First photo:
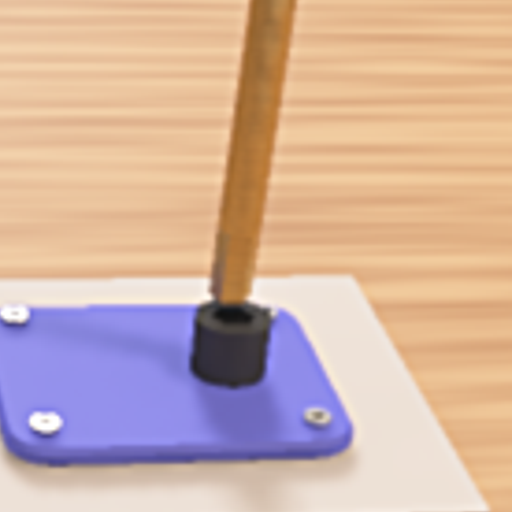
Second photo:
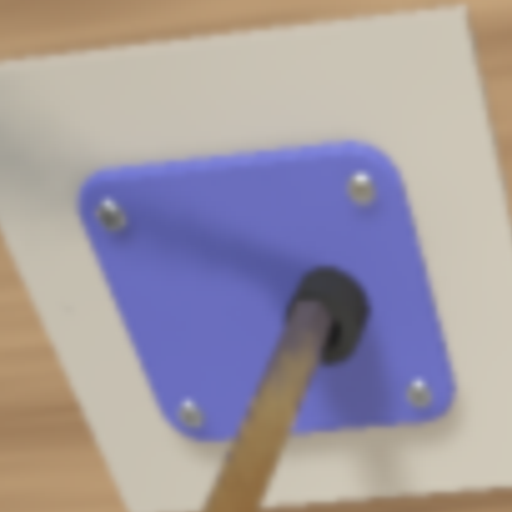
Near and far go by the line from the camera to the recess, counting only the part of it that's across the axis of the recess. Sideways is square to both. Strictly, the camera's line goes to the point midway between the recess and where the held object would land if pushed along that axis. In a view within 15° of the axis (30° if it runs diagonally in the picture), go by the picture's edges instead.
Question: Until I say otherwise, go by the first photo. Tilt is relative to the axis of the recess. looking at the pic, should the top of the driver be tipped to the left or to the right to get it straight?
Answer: left

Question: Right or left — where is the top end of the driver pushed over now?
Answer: It is pushed over to the right.

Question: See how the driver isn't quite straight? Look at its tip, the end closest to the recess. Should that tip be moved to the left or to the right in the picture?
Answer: Right

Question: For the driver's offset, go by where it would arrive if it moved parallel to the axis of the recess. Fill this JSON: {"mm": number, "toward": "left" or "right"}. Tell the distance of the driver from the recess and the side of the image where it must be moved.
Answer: {"mm": 0.9, "toward": "right"}

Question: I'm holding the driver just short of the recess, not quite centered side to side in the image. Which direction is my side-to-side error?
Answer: Leftward.

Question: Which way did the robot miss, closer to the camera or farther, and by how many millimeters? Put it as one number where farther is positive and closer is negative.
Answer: +2.4 mm

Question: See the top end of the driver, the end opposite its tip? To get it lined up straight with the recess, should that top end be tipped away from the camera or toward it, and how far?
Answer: Toward the camera, 3 degrees.

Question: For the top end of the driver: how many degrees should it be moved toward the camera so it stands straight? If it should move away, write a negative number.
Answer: +3°
